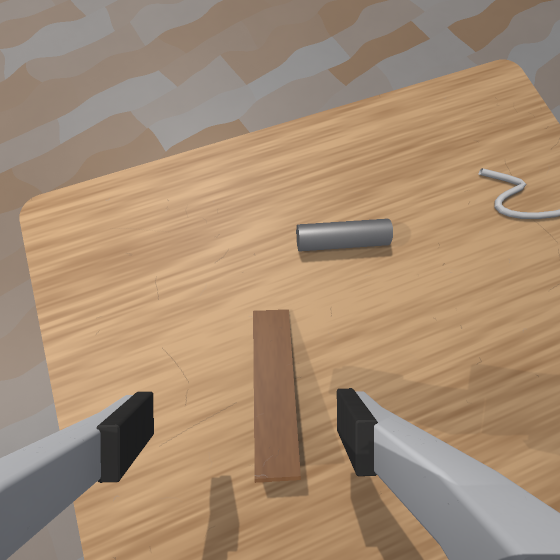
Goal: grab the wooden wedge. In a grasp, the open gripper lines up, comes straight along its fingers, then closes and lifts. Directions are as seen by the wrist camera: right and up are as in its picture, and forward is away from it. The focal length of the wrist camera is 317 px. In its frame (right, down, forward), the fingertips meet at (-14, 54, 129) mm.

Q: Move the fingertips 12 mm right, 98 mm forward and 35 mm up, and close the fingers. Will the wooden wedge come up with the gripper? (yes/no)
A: no

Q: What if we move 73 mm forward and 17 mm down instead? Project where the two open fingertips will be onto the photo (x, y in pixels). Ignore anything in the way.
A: (199, 391) and (316, 389)

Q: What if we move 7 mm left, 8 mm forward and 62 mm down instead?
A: (145, 550) and (317, 545)
